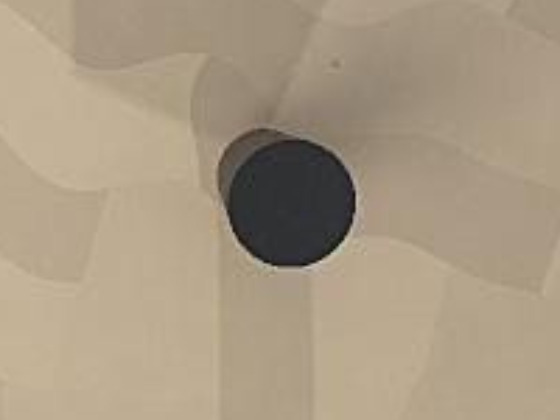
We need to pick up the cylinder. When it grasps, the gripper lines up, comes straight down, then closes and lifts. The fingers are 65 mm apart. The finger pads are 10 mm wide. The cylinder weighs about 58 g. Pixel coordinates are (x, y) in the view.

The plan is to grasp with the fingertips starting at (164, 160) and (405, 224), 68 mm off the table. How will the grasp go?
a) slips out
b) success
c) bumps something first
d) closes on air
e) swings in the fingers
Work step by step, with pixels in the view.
Way in: clear.
The fingers overlap it by 21 mm from their tips.
Width at the pads: 30 mm
Once gripped, the pads press on it head-on.
Weight: about 58 g
Center of mass: (275, 188), 1 mm horizontally from the middle of where it's gripped
The pads can hold that.
Answer: b
